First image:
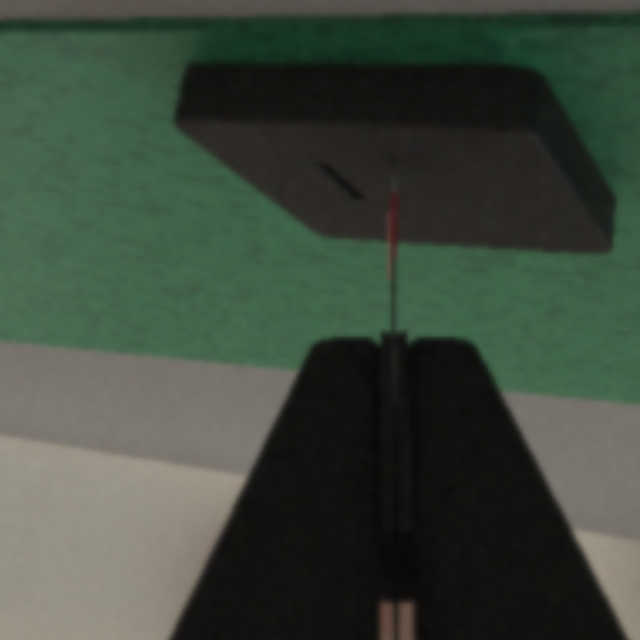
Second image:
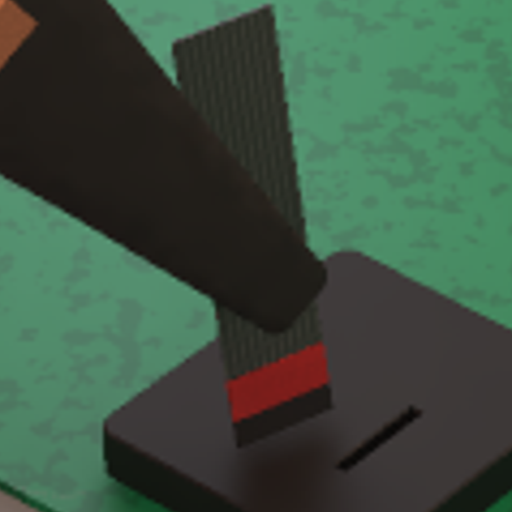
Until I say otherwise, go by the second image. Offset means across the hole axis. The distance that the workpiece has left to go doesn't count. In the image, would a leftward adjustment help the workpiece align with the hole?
No
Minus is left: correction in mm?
12 mm
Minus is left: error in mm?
-12 mm
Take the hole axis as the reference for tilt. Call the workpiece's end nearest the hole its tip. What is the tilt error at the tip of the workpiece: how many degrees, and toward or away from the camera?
5.8° toward the camera
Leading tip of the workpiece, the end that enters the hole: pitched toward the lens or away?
Toward the lens
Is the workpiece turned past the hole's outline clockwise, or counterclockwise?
clockwise
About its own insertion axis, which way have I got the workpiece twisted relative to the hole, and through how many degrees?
Clockwise, through 19.1 degrees.
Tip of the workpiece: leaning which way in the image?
Right
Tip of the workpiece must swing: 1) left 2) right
1
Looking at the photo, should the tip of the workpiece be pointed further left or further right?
It should be pointed further left.
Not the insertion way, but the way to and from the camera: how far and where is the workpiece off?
1 mm too far from the camera
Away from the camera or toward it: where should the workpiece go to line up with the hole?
Toward it
